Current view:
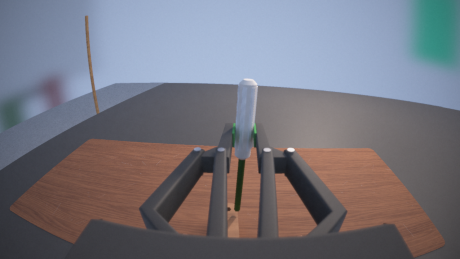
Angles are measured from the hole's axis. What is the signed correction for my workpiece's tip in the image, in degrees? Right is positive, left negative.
3°

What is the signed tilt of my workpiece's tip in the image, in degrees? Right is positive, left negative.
-3°

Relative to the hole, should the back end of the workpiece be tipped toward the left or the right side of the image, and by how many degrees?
Toward the left side, 3 degrees

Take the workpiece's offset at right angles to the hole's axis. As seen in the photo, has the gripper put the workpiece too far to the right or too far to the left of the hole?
It has put it too far to the right.

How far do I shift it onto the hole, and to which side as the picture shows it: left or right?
9 mm to the left

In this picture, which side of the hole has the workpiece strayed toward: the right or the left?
It has strayed toward the right.

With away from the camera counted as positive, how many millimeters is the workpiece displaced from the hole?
-6 mm

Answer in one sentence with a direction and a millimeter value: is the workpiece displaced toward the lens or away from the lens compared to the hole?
It is displaced 6 mm toward the lens.

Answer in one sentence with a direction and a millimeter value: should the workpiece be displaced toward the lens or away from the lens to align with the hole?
It should be displaced 6 mm away from the lens.
